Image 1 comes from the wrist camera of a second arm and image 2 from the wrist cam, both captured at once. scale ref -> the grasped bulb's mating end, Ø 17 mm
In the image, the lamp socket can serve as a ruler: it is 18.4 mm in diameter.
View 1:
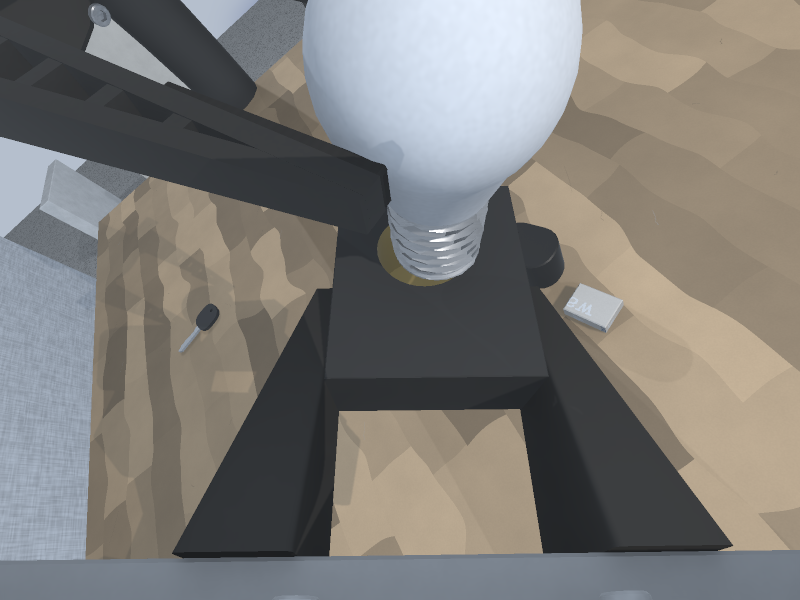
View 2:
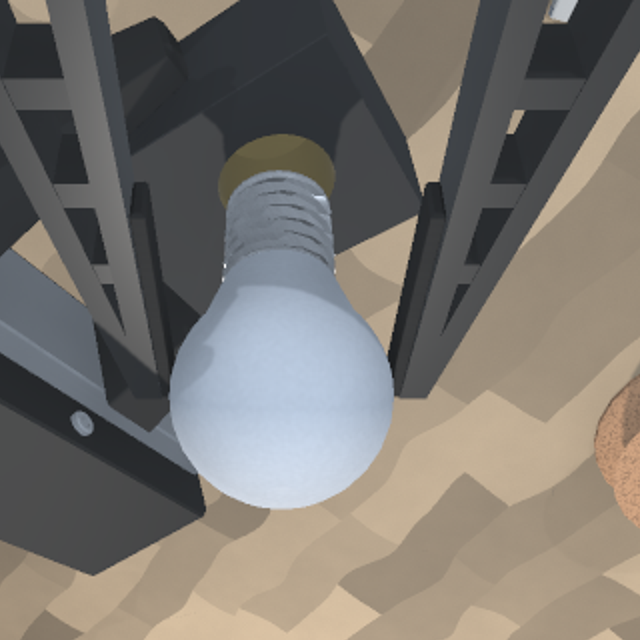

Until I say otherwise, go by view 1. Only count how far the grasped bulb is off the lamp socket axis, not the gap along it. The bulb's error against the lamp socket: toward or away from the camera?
Toward

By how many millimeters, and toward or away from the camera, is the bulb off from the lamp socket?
1.2 mm toward the camera.

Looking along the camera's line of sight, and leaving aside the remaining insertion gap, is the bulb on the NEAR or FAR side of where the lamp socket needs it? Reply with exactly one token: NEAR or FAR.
NEAR

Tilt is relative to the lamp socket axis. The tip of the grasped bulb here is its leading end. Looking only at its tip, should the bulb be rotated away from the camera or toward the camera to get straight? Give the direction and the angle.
Toward the camera, 5.0°

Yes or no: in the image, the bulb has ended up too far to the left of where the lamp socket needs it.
No

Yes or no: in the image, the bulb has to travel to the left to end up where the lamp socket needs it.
Yes

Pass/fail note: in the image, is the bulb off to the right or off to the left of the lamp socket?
Off to the right

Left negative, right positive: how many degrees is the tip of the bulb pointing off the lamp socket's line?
3.4°

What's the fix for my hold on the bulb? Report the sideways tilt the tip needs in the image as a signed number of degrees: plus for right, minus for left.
-3.4°

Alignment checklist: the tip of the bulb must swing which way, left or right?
left
